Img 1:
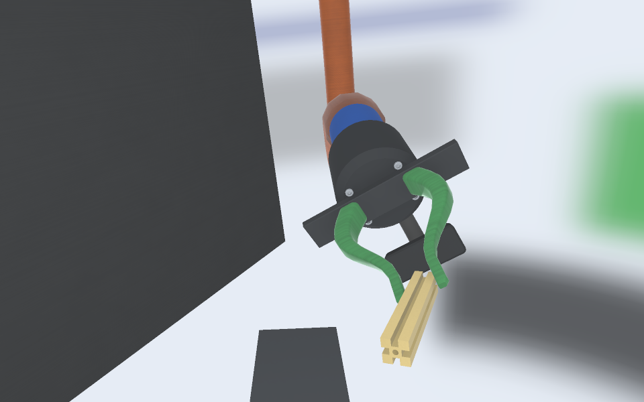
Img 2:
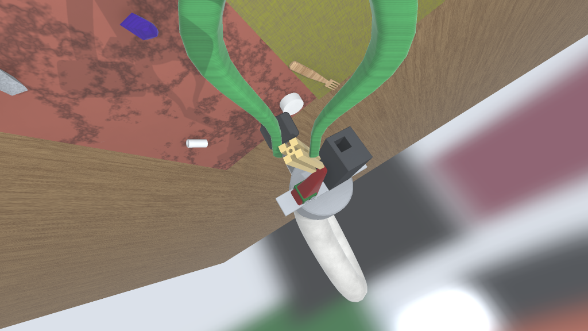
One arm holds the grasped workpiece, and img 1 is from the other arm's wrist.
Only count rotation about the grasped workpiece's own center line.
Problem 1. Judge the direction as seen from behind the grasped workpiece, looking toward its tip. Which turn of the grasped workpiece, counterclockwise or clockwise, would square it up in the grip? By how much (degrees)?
Clockwise, 24°

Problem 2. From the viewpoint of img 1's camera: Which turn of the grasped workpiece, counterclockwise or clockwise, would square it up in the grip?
Counterclockwise

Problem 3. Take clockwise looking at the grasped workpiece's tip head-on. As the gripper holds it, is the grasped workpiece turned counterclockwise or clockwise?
Clockwise
